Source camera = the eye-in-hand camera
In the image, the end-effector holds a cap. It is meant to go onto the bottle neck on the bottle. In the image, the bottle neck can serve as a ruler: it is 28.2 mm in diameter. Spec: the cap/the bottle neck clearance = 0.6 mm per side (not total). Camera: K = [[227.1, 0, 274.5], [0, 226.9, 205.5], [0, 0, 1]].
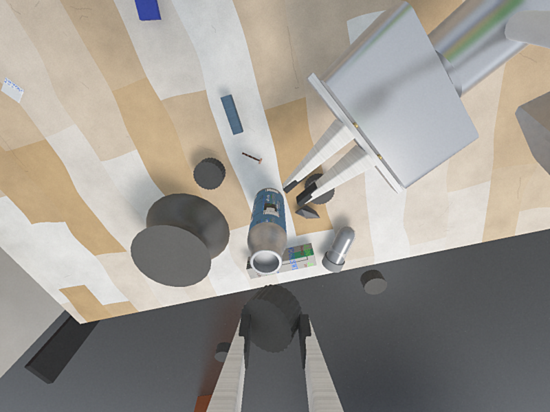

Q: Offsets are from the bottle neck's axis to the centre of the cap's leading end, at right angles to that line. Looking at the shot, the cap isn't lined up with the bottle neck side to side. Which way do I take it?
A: Left
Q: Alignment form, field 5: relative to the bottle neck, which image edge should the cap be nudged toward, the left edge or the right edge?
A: Left edge
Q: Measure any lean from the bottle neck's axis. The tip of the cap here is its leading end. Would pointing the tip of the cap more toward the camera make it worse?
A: No
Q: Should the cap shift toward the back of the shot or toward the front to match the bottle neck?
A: Toward the back
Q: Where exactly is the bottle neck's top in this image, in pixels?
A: (266, 262)
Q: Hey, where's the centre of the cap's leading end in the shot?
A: (277, 308)
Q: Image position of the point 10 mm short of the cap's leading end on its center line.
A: (271, 317)
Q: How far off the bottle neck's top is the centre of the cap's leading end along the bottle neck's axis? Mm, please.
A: 47.6 mm
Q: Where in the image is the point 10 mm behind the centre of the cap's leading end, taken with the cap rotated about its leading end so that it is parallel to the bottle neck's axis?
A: (277, 321)
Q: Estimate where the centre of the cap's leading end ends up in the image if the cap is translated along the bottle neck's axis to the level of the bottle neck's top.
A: (277, 261)
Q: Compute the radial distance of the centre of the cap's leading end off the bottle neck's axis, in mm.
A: 9.8
